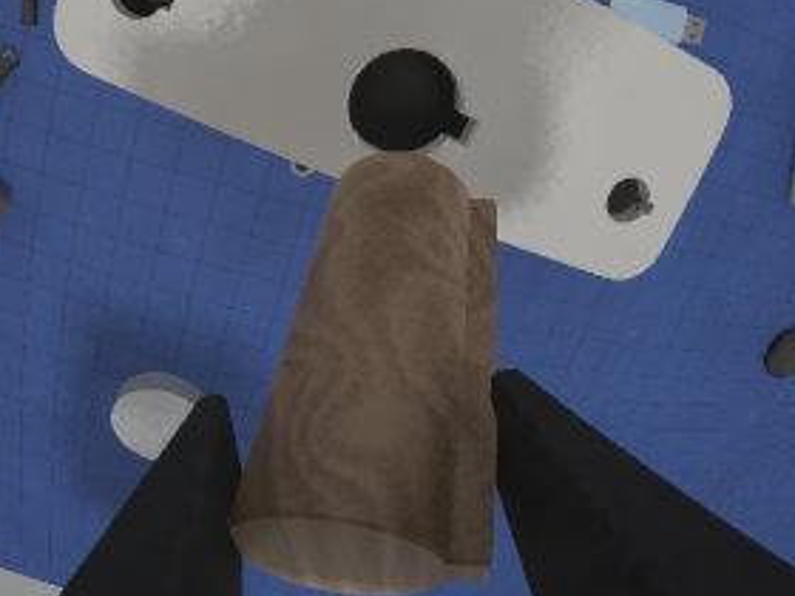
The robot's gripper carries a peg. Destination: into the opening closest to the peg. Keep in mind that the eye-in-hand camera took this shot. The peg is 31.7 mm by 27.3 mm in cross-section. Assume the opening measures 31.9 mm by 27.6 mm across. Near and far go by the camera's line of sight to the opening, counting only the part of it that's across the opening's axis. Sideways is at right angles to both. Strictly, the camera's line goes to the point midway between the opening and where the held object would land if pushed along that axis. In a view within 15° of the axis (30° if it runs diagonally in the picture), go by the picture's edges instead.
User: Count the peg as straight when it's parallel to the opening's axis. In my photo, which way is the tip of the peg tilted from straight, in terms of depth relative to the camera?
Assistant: Toward the camera

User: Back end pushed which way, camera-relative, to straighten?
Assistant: Toward the camera.

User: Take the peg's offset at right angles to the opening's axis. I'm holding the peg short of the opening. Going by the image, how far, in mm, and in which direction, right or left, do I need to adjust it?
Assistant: 11.0 mm, right

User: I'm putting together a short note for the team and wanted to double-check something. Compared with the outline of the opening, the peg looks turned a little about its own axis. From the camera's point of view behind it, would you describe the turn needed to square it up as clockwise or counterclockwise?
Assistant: Clockwise

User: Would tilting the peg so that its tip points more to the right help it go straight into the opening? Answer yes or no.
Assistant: no

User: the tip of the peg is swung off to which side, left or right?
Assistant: right

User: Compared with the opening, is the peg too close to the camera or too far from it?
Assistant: Too far

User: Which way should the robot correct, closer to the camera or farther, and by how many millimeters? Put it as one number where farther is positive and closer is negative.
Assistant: -8.4 mm

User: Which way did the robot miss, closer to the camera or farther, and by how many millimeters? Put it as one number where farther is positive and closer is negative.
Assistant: +8.4 mm
